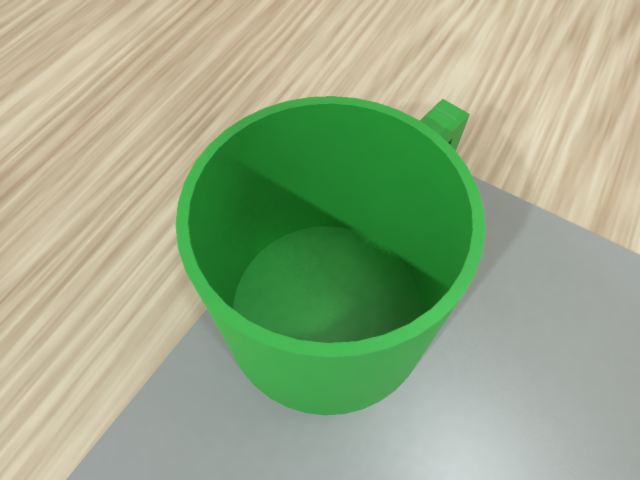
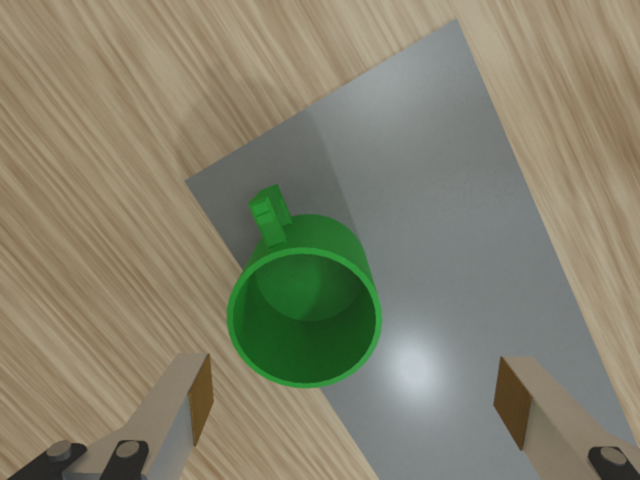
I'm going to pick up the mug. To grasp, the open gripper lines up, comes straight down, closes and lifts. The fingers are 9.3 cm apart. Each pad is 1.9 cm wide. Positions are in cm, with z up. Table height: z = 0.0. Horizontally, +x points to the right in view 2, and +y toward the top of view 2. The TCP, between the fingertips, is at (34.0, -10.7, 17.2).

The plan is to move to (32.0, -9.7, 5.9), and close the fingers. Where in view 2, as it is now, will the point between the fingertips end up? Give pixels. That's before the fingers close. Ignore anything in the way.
(306, 247)

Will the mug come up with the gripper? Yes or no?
Yes

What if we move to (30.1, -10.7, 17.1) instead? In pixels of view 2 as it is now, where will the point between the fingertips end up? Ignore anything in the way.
(233, 377)

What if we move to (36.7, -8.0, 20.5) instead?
(481, 366)

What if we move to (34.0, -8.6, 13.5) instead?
(348, 278)

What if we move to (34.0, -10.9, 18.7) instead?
(357, 419)
